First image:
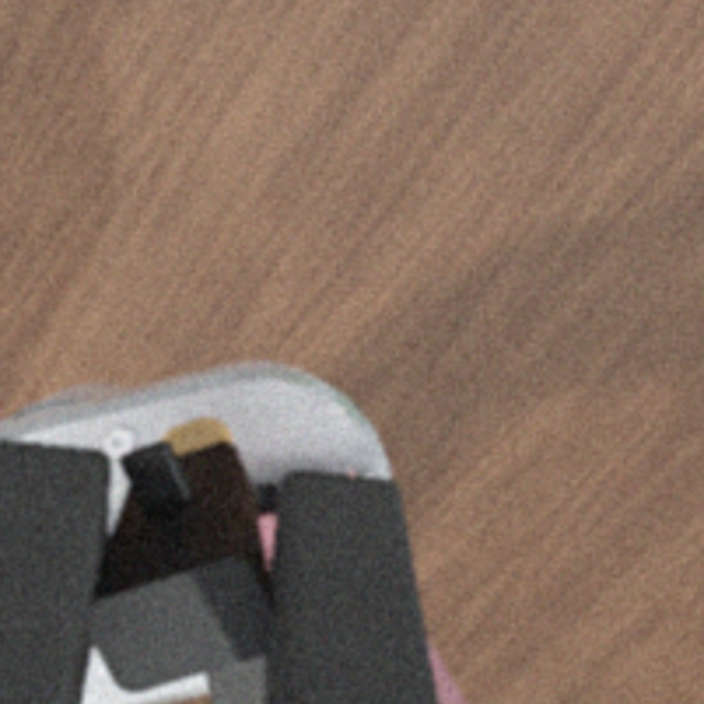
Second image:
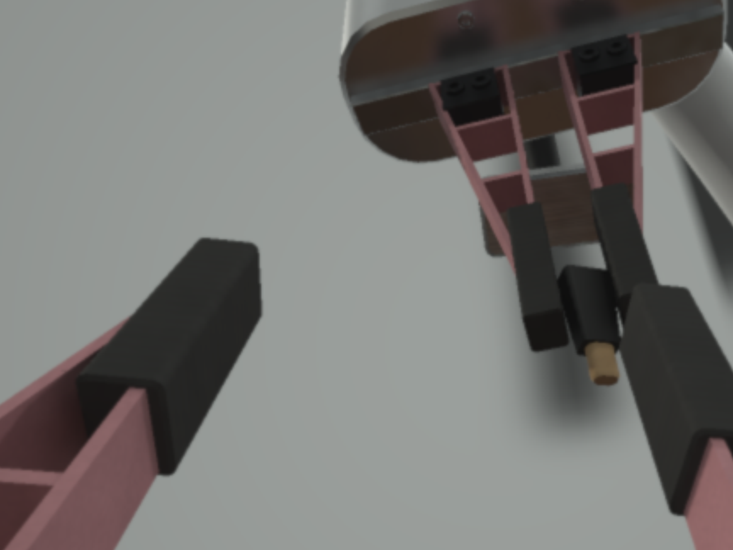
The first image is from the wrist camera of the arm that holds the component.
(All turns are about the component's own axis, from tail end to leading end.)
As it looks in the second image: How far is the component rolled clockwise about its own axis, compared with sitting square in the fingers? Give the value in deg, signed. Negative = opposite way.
27

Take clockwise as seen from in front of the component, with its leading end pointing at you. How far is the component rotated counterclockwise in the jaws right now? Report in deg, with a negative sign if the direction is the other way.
-27
